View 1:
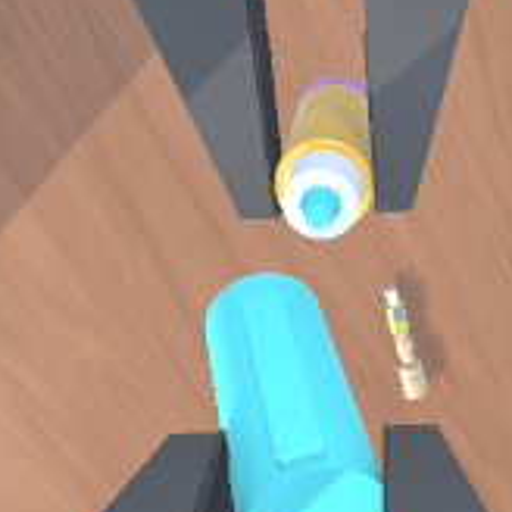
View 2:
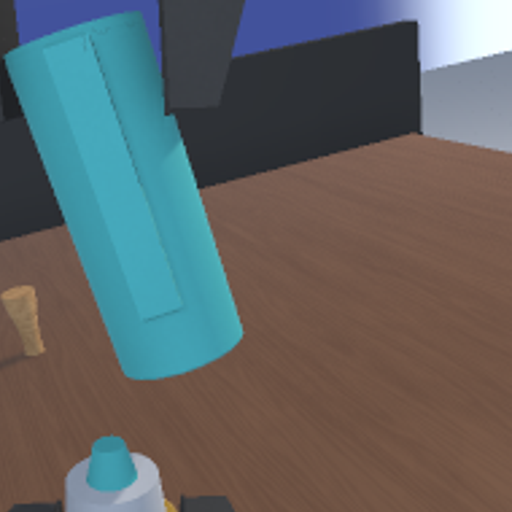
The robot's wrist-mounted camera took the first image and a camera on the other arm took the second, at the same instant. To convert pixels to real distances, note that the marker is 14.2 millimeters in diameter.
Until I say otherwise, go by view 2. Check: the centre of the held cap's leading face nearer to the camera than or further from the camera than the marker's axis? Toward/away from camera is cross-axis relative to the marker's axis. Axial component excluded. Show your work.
View 2: leading end at x=183, y=351, marker at x=108, y=444
View 1: leading end at x=263, y=320, marker at x=318, y=216
Let g be the gap along the axis, d the offset away from view 2's camera, and s the offset to the right in view 2
s ≈ 11.7 mm
In view 2 it looks 12.3 mm out along the axis: 0.85 g + 0.52 d - 0.03 s = 12.3
In view 1 it looks 18.8 mm out along the axis: 0.4 g + 0.85 d + 0.34 s = 18.8
Solving: g = 5.9 mm, d = 14.7 mm
Answer: further
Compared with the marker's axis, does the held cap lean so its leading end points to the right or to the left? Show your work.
Leading end at x=183, y=351
30 mm back along its center line: x=115, y=156
If it were straight, that would be at x=171, y=149
The difference has a component of 56.2 px to the left
At about 7.38 px/mm, that's 56.2 / 7.38 = 7.6 mm
Its tail end leans asin(7.6 / 30) = 15° that way, so its leading end points to the right
Answer: right
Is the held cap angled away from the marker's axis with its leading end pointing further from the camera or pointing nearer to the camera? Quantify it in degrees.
nearer, 7 degrees
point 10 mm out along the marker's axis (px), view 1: x=312, y=242
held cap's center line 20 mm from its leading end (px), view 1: x=283, y=395
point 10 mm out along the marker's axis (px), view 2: x=101, y=378
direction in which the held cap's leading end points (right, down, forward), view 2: [0.30, 0.90, 0.32]
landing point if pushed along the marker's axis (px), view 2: x=185, y=386
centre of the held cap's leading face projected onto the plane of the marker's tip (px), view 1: x=268, y=303
